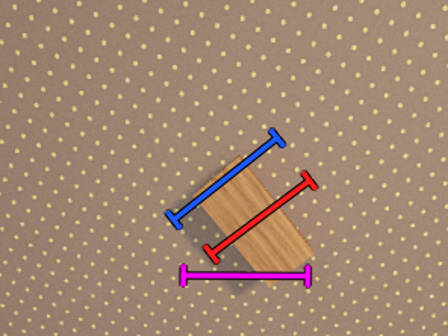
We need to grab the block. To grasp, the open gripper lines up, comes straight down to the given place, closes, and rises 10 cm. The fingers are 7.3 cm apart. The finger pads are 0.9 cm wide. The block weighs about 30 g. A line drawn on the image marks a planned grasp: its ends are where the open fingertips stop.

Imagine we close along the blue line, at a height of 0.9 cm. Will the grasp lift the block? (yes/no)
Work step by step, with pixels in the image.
Open fingertips: [173, 219] and [277, 137]
Way in: clear.
The fingers overlap it by 1.5 cm from their tips.
Width at the pads: 3.0 cm
Once gripped, the pads press on it head-on.
Weight: about 30 g
Center of mass: [254, 221], 2.9 cm horizontally from the middle of where it's gripped
The pads can hold that.
Answer: yes
